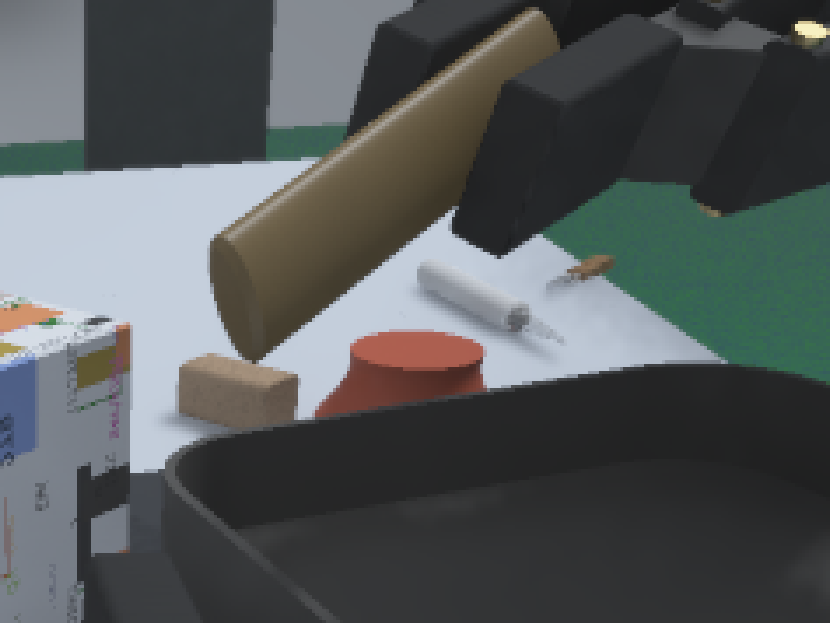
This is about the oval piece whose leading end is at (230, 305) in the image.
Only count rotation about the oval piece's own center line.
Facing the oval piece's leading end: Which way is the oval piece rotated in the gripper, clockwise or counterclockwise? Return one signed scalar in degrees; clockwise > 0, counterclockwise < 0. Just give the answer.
-28
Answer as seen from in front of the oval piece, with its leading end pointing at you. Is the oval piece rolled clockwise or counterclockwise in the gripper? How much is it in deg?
counterclockwise, 28°
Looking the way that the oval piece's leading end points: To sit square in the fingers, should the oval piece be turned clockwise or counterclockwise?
counterclockwise
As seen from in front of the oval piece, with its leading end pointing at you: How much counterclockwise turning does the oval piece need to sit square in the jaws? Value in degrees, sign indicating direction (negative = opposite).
-28
